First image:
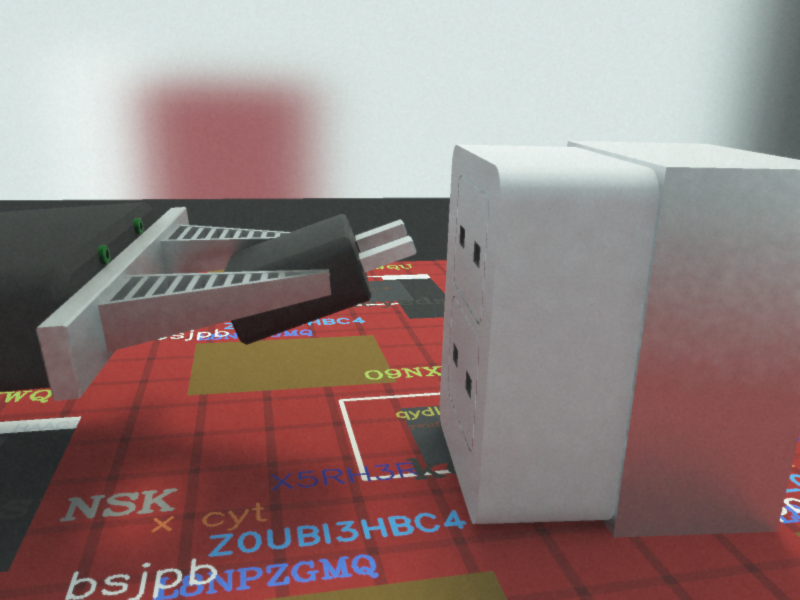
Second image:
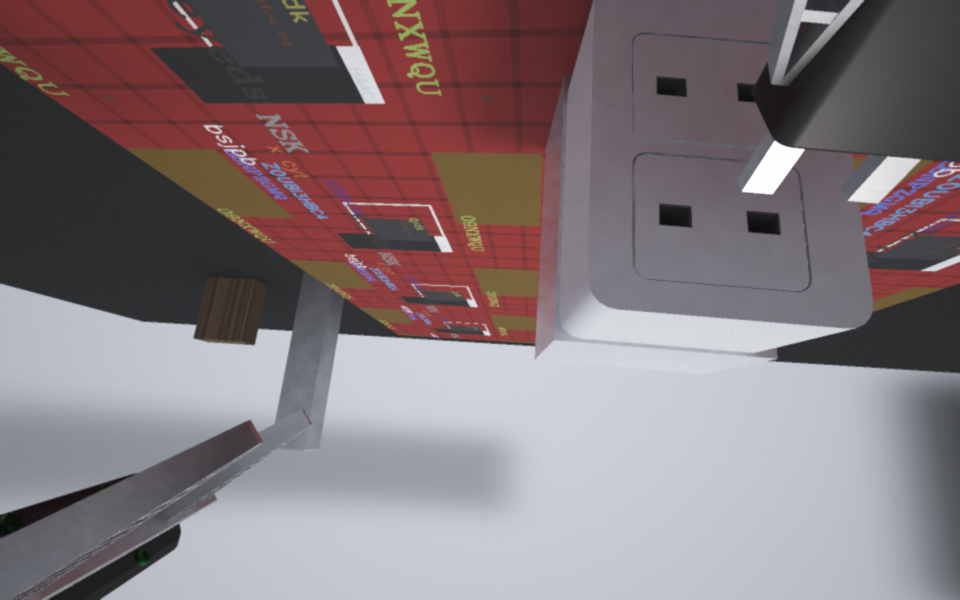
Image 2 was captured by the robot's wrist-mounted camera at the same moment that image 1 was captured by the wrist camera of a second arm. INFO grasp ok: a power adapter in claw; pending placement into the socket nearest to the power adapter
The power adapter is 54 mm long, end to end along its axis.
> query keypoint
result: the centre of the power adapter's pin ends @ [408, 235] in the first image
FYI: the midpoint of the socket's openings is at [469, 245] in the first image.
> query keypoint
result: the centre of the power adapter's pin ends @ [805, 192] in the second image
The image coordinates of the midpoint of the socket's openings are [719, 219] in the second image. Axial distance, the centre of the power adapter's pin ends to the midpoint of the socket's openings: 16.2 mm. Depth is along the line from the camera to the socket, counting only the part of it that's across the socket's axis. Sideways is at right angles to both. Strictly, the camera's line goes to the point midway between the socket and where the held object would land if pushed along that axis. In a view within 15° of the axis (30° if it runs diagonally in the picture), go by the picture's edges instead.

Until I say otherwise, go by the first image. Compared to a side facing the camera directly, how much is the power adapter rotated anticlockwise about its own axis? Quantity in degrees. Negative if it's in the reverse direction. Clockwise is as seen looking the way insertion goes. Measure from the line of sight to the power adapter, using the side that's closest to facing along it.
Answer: -15
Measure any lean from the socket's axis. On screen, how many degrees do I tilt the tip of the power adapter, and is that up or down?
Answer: 20°, down
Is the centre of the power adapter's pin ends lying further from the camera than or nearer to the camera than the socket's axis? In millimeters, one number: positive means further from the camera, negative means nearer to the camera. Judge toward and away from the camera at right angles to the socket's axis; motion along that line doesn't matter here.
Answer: 10
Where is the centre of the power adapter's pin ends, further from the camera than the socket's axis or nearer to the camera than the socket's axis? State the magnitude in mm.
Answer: further, 10 mm
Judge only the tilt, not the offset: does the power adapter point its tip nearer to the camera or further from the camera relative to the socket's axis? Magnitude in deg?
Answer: nearer, 4 degrees
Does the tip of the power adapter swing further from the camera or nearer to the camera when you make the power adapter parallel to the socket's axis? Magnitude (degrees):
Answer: further, 4 degrees
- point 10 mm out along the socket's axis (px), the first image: [434, 244]
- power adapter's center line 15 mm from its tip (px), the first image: [361, 252]
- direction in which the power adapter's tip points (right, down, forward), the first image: [0.94, -0.34, -0.01]
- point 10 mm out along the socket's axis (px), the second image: [742, 200]
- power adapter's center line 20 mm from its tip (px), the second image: [875, 105]
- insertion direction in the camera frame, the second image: [-0.02, 0.25, 0.97]
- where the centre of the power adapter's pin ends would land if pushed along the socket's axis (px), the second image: [759, 224]
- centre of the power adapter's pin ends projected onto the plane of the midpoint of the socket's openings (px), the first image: [462, 235]
